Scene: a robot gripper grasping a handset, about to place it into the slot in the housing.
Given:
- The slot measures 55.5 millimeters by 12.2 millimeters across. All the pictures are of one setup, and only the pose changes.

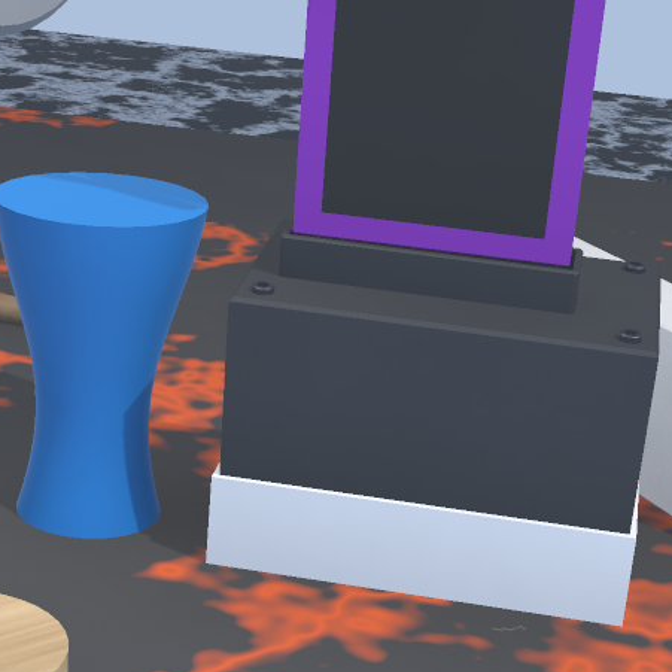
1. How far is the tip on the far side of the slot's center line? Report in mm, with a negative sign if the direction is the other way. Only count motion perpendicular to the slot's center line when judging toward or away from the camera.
-0.6
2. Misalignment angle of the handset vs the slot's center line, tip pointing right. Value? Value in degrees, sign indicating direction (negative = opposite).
0
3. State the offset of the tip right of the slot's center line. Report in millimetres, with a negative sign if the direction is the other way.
-0.1

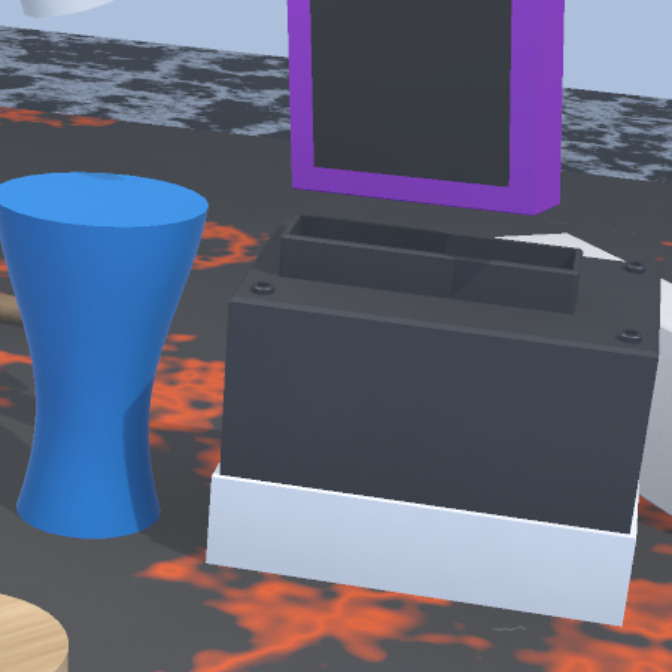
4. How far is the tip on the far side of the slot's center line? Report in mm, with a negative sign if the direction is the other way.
1.9
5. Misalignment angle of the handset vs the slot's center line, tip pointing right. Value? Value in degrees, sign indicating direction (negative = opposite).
6
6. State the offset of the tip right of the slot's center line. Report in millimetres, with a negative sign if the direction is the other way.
-3.0

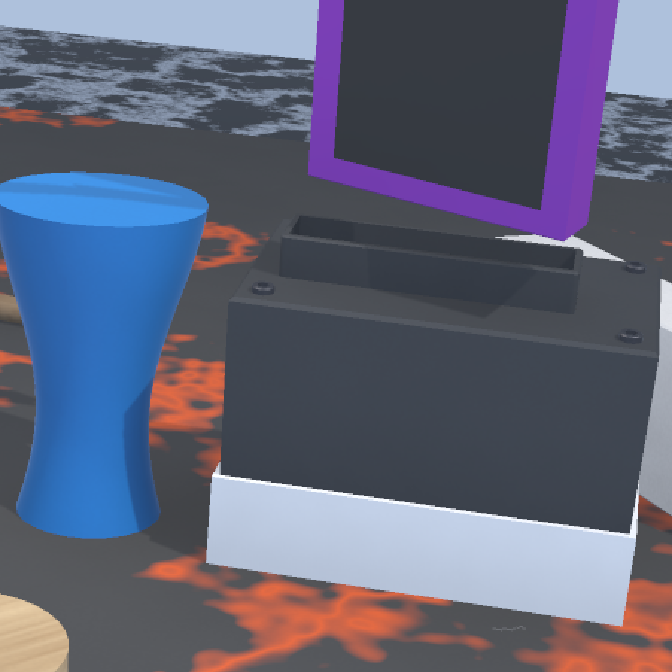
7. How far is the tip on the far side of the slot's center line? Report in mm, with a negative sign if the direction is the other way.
-7.3
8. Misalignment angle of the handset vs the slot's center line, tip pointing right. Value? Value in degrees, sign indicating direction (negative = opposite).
0
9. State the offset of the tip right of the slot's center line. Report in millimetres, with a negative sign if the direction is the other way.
1.3

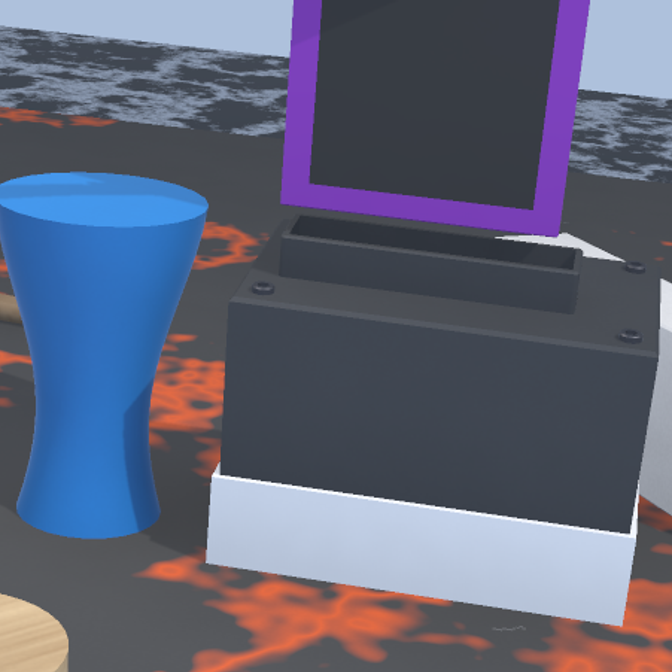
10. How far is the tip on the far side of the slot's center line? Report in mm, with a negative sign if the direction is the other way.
0.4
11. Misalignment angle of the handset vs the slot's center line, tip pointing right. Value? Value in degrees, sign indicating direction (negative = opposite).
0
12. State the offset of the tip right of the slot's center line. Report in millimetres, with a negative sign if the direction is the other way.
-3.0
